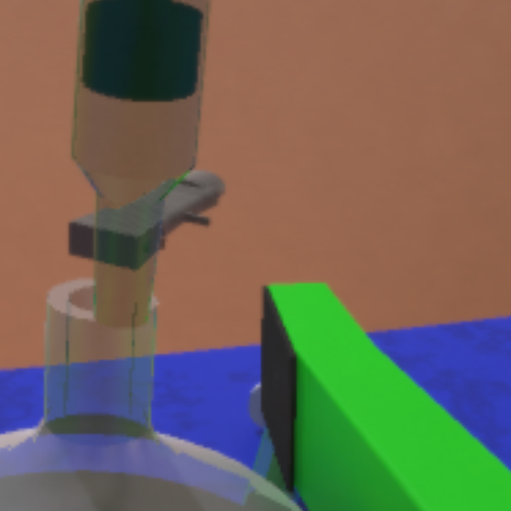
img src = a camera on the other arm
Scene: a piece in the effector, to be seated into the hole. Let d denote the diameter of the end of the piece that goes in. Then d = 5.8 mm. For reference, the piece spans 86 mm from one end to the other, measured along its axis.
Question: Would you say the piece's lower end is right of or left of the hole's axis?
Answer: Right

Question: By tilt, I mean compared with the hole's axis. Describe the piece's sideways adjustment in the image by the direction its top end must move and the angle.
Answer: Left, 2°

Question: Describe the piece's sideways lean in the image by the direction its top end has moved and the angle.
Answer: Right, 2°

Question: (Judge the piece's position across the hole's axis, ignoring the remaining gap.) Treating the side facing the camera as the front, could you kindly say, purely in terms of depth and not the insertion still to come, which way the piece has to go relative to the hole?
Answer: Toward the back

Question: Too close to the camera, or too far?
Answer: Too close.

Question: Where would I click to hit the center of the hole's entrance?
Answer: (102, 298)

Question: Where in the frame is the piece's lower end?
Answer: (121, 316)

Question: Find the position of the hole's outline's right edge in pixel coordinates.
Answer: (136, 300)

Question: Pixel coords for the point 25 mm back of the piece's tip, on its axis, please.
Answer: (143, 29)

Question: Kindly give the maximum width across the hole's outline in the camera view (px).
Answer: 68 px

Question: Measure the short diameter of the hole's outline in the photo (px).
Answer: 26 px

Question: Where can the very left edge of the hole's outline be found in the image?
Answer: (68, 297)

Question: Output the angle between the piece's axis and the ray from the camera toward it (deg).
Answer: 64°

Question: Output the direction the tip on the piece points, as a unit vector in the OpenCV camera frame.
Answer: [-0.06, 0.93, 0.37]

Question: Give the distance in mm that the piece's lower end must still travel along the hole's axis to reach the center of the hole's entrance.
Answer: 2.1 mm

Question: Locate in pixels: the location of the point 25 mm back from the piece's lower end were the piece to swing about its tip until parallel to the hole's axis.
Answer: (134, 25)

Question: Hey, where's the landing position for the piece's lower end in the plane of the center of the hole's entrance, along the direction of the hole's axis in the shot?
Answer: (120, 339)
